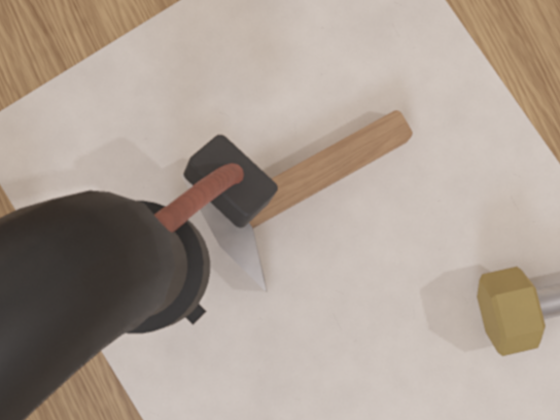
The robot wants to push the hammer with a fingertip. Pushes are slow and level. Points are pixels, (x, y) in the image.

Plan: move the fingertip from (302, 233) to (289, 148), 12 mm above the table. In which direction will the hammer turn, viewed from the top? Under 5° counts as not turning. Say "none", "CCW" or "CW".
CCW
